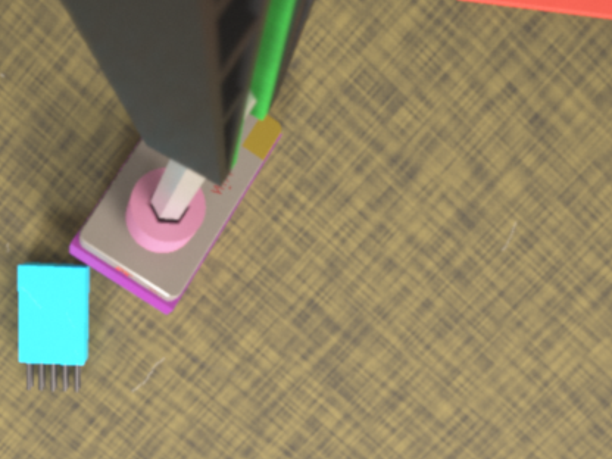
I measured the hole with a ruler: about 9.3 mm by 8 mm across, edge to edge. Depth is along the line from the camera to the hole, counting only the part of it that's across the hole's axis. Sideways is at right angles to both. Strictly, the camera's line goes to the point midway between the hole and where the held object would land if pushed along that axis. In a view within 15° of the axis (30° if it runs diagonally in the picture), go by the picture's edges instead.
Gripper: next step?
It's lined up and straight, so guide it straight in.
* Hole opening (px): (168, 204)
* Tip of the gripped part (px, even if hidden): (169, 203)
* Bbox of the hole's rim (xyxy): [150, 187, 186, 221]
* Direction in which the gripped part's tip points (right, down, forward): [-0.18, 0.09, 0.98]
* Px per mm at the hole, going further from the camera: 4.0
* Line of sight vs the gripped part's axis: 19°
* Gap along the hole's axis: 1.2 mm
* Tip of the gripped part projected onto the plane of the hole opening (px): (168, 204)
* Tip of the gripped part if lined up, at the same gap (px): (169, 203)
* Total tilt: 0°
